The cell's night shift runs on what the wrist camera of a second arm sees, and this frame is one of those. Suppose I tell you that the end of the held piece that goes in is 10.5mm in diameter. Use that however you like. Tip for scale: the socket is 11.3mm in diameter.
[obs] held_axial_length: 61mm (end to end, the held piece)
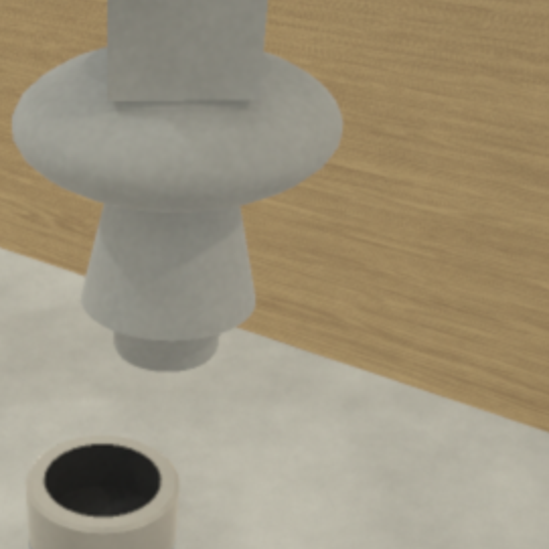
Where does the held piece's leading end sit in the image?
(165, 346)
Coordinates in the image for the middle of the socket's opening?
(102, 479)
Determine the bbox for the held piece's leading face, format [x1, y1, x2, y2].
[116, 322, 215, 371]
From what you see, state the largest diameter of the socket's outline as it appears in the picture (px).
117
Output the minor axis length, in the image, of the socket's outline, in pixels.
74
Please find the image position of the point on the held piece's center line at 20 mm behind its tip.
(173, 150)
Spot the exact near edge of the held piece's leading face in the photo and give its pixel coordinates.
(165, 372)
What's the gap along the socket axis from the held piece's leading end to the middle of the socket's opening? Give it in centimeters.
0.68 cm
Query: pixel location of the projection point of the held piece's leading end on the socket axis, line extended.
(102, 421)
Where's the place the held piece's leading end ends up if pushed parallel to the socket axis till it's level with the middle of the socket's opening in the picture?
(162, 402)
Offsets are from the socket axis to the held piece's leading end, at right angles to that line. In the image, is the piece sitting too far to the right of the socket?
Yes
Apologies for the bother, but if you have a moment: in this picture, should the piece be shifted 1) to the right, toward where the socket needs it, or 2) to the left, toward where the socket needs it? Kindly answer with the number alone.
2
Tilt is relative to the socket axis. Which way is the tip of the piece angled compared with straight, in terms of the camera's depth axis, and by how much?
Toward the camera, 2°
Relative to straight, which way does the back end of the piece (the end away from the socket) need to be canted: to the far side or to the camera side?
Camera side
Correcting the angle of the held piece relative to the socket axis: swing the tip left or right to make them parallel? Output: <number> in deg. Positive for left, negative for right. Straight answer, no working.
0
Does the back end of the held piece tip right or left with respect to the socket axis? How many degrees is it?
0°
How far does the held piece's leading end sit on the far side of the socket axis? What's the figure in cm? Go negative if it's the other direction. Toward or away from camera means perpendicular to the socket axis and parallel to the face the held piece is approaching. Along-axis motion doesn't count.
1.30
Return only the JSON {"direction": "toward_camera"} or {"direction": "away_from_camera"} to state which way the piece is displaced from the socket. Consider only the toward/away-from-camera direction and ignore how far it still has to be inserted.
{"direction": "away_from_camera"}
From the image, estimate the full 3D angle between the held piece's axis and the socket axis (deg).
2
